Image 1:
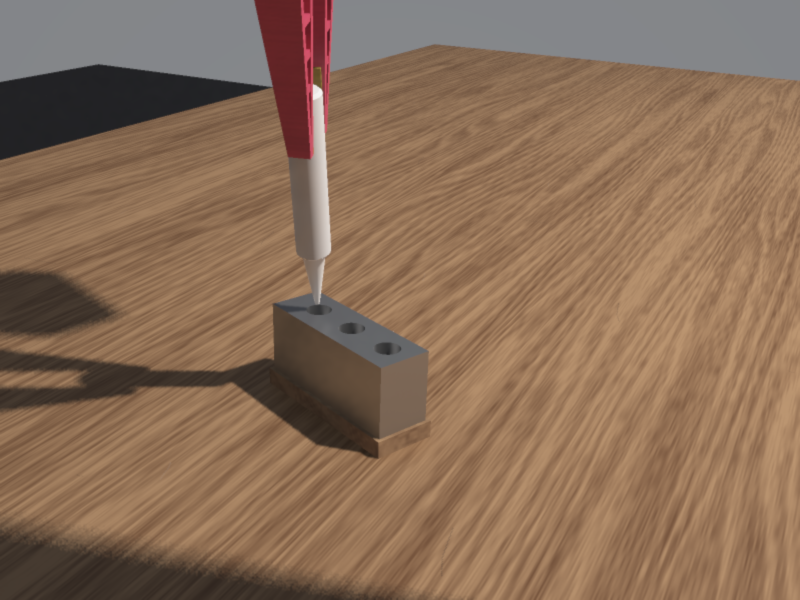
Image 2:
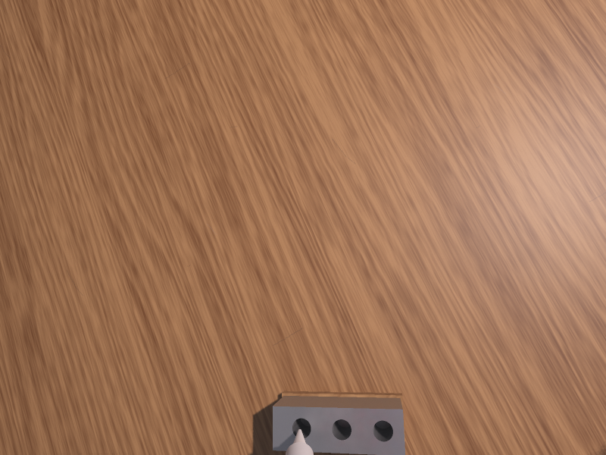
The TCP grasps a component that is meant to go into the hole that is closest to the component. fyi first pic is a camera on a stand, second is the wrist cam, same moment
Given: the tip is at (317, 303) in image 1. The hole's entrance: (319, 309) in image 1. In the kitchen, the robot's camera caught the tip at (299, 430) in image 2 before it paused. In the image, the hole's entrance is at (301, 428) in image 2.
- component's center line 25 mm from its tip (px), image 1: (313, 245)
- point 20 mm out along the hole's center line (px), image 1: (318, 258)
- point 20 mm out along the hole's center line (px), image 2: (293, 440)
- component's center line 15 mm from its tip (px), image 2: (299, 446)
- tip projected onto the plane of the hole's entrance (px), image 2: (300, 429)
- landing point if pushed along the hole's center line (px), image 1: (317, 309)

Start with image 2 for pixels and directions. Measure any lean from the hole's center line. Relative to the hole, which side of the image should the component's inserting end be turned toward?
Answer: Right

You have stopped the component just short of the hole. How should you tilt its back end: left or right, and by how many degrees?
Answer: Left, 10°

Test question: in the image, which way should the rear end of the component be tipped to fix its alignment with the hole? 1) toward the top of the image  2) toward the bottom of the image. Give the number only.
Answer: 1
